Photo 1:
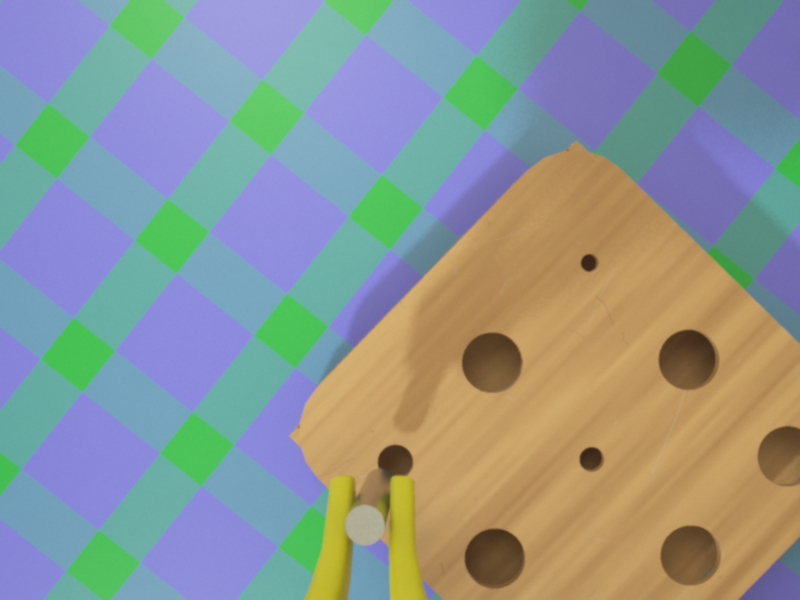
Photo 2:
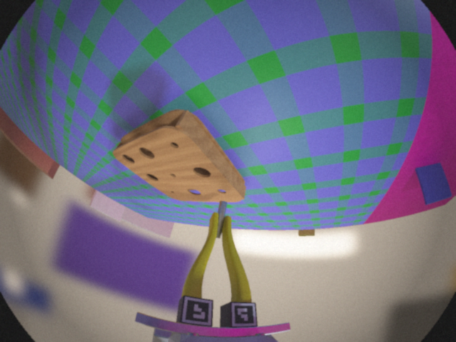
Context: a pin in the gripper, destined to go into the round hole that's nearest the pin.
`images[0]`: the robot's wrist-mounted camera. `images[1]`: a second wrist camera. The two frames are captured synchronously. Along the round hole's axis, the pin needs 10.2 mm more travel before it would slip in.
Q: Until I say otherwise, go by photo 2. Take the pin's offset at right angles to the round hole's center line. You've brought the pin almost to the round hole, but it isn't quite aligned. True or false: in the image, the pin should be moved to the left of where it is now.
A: True
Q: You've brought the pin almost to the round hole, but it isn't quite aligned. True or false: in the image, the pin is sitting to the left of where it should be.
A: False
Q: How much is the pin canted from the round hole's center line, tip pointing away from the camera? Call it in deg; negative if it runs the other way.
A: -4.9
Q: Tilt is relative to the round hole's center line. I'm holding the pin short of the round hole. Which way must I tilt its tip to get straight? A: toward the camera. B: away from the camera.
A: B
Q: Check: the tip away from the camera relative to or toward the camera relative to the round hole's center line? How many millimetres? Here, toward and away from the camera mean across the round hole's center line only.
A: toward, 1.4 mm
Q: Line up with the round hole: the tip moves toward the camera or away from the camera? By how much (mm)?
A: away, 1.4 mm
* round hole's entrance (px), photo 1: [395, 462]
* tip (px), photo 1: [379, 484]
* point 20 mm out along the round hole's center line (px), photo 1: [394, 487]
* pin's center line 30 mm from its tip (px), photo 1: [366, 520]
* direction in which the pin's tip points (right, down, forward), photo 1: [0.04, 0.06, 1.00]
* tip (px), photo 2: [223, 201]
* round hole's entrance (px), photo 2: [221, 191]
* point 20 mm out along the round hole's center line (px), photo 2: [217, 211]
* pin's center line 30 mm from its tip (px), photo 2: [217, 234]
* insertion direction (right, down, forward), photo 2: [0.19, -0.84, 0.51]
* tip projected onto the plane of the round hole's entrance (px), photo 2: [225, 191]
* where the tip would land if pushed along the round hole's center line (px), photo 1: [381, 471]
